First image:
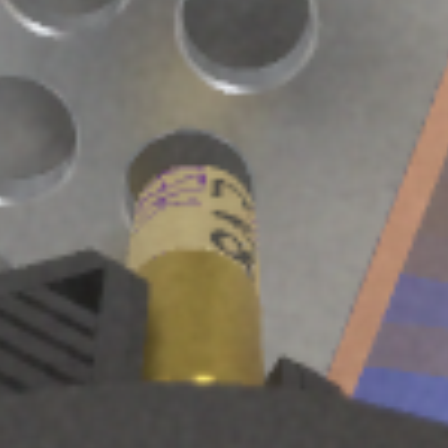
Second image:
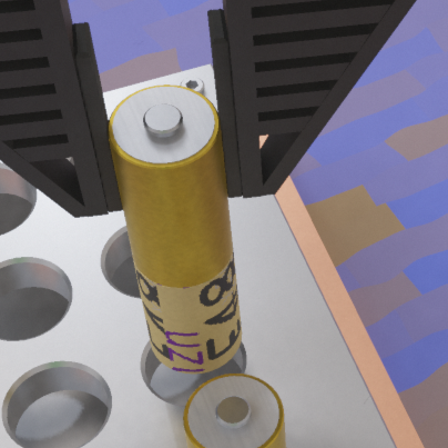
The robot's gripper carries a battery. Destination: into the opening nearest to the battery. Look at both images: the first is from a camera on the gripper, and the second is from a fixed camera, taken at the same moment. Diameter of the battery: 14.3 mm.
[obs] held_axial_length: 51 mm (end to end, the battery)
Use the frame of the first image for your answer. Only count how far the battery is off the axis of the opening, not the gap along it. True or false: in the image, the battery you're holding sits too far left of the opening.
False
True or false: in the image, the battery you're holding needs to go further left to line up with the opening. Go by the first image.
True
